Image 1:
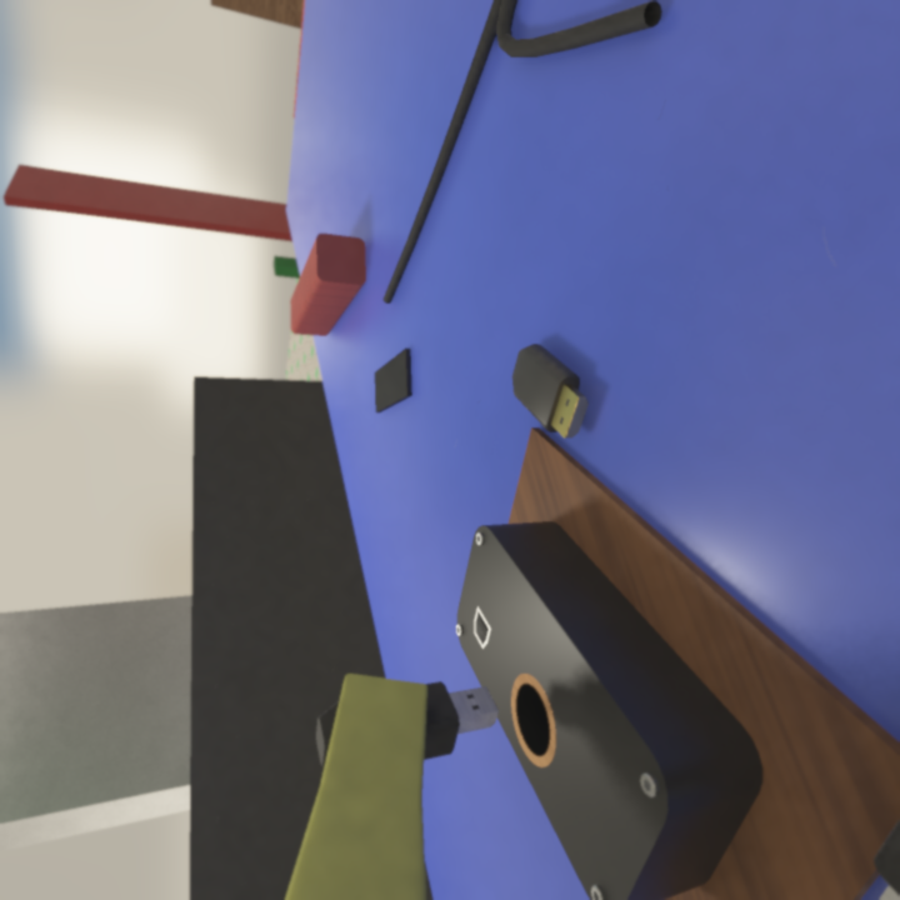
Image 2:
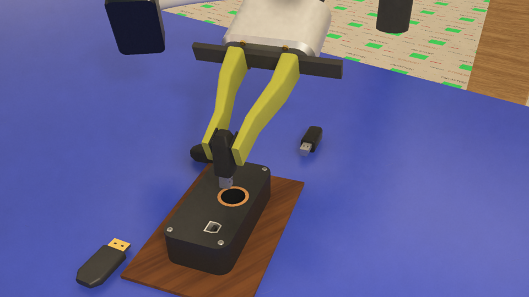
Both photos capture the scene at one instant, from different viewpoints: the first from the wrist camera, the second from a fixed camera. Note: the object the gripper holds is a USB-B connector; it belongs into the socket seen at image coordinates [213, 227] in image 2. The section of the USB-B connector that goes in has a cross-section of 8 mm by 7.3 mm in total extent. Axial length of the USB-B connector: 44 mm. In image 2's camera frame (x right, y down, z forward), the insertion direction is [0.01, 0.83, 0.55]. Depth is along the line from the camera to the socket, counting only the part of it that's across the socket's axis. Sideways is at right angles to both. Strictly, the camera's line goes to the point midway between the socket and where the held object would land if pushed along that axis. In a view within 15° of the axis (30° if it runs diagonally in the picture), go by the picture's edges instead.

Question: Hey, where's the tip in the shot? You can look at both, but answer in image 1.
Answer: [490, 708]
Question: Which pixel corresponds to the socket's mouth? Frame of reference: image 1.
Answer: [481, 629]
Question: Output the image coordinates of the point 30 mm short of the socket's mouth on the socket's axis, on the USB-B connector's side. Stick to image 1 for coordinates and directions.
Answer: [388, 641]
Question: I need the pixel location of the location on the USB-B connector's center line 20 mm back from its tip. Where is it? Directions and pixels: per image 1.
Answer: [417, 722]
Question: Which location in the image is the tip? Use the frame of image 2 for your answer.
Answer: [226, 185]
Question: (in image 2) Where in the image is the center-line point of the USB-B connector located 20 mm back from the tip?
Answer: [224, 162]
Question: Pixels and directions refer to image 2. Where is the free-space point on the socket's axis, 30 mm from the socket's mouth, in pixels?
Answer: [209, 192]
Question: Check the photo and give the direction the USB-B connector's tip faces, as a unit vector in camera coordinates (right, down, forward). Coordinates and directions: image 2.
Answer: [0.01, 0.83, 0.55]
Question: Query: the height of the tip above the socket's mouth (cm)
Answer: 1.1
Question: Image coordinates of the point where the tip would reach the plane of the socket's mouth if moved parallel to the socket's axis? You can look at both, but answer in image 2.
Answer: [227, 198]
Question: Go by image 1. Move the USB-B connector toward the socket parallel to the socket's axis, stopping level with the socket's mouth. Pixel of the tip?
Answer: [529, 700]
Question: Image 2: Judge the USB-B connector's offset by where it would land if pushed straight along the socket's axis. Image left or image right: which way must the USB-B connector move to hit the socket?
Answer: Image left
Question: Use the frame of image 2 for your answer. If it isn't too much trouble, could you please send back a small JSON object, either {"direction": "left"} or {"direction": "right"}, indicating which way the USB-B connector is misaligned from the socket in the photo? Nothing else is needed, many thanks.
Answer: {"direction": "right"}
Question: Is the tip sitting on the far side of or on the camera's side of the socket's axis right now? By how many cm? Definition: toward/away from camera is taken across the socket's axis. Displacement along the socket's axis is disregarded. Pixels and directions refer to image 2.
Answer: 2.9 cm to the far side
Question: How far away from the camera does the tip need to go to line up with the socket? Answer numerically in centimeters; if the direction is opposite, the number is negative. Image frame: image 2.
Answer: -2.9
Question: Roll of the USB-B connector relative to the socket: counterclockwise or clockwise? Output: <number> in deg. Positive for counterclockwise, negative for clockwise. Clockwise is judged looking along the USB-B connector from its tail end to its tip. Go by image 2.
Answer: 0
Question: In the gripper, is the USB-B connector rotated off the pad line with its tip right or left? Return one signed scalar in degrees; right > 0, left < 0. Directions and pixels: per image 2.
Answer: 0
